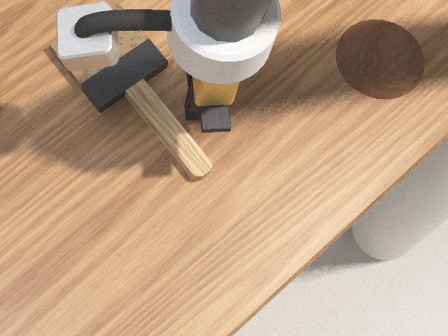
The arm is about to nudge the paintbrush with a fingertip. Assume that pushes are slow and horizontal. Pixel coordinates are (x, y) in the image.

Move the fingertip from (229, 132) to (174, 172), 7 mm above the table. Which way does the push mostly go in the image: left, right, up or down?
left

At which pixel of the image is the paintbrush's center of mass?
(127, 78)

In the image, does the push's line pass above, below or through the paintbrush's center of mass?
Below it

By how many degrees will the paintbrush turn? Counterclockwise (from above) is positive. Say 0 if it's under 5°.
-20
